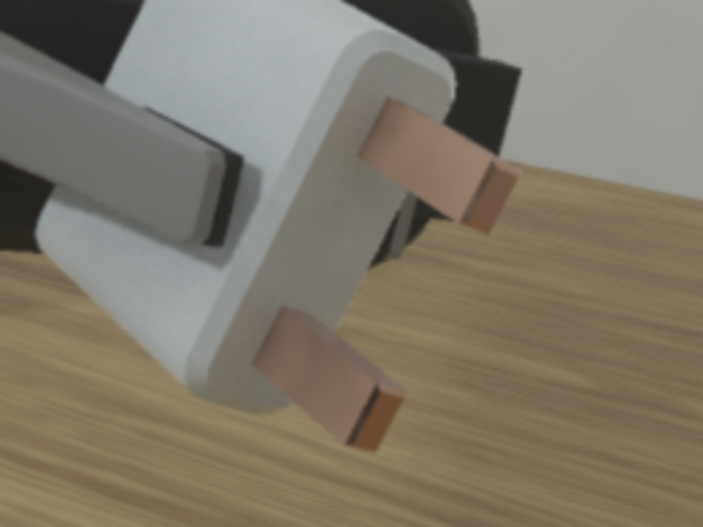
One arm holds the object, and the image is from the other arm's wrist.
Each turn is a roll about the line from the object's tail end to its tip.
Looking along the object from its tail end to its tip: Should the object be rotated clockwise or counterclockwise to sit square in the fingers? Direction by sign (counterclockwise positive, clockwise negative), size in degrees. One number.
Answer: -11.8

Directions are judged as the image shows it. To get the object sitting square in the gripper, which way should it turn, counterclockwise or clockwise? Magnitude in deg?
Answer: 11.8° counterclockwise

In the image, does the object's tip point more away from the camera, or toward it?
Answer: Toward

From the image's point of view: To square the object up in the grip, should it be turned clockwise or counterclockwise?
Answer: Counterclockwise
